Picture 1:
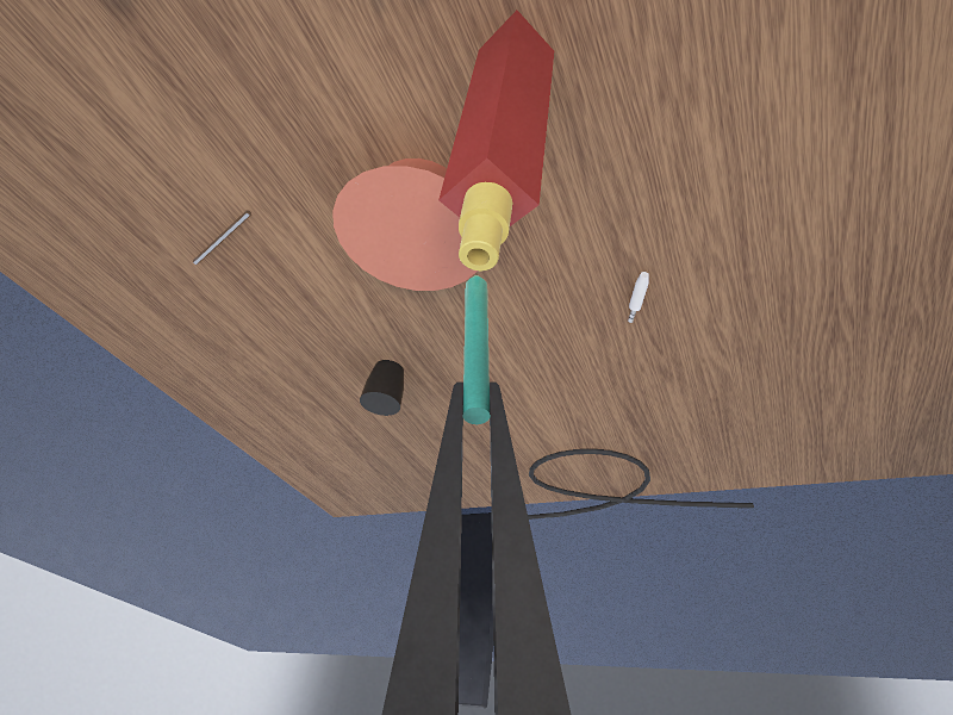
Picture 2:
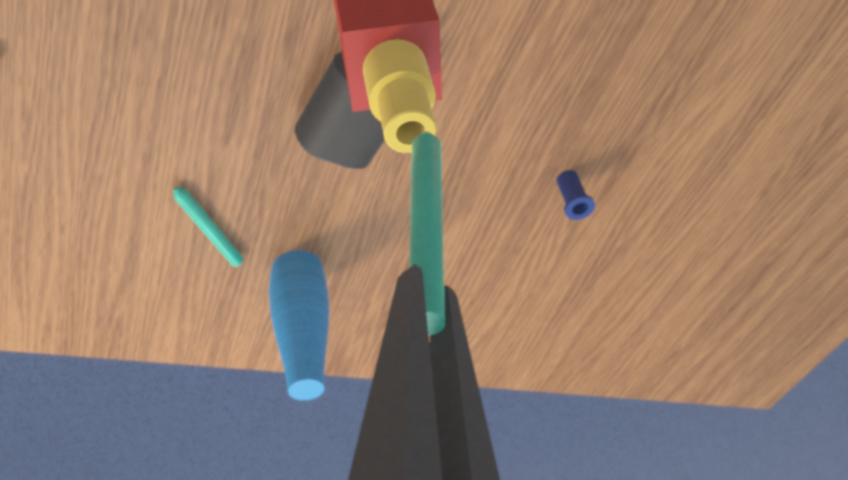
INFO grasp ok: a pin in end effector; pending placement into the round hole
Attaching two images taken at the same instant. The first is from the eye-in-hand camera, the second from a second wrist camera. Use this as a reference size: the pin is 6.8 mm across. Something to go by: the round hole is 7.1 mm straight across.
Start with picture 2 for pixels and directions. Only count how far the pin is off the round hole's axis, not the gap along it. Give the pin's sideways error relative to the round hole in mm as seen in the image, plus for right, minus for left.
+3.5 mm

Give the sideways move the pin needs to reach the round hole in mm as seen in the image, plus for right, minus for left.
-3.5 mm

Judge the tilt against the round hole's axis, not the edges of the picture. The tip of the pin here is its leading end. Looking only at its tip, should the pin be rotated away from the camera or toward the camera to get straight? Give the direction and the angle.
Toward the camera, 2°

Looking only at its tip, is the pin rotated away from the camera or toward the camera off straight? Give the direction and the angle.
Away from the camera, 2°

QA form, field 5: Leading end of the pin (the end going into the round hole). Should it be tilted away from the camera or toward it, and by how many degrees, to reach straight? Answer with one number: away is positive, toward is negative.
-2°

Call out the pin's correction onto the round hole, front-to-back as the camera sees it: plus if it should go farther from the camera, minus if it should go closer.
+2.4 mm

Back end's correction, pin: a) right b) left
a
